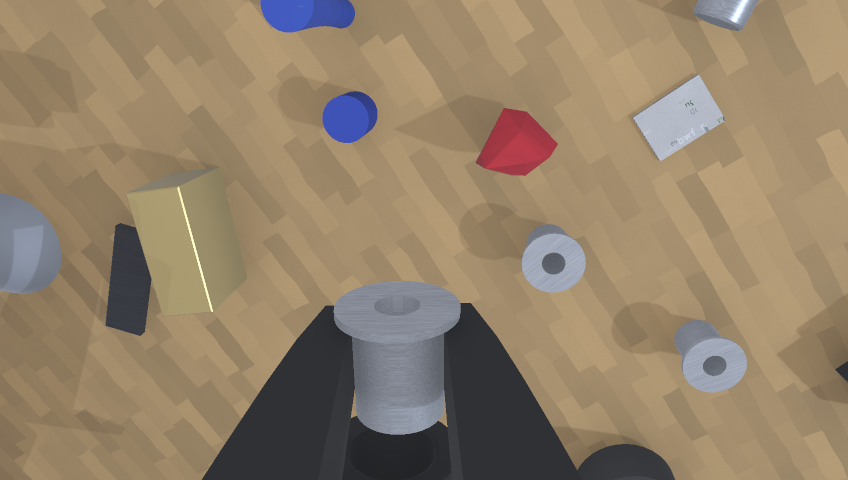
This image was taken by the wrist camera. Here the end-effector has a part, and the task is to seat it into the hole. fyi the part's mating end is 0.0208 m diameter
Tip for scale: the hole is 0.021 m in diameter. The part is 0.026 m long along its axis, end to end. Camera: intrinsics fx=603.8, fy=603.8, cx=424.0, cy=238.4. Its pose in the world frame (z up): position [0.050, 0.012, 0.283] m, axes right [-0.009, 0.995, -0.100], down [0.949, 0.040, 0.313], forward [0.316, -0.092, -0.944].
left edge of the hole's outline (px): [348, 447]

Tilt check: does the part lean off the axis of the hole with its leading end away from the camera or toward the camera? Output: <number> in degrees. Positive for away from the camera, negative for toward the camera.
1

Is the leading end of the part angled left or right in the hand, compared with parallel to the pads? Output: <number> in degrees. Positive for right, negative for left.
0
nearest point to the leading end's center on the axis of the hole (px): [392, 408]
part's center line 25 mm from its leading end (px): [397, 310]
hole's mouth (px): [392, 447]
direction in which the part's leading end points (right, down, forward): [0.01, 0.95, 0.32]
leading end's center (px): [400, 407]

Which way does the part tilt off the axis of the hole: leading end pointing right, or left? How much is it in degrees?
right, 2°

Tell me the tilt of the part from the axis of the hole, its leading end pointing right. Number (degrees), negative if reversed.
2
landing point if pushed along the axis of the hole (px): [399, 446]
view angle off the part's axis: 56°
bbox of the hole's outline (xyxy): [348, 421, 435, 477]

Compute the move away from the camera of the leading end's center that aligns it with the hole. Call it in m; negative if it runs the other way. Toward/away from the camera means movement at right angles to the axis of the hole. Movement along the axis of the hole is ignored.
-0.0005
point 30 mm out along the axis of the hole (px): [393, 335]

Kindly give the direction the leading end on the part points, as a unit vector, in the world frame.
[1.00, 0.02, 0.00]

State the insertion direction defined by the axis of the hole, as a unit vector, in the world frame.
[1.00, -0.02, 0.01]

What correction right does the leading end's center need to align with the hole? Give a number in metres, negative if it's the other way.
-0.0018

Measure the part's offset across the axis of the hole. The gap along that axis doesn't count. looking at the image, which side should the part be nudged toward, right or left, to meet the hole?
left

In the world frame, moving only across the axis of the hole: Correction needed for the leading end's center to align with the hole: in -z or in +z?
+z
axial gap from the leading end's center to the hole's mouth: 0.0110 m
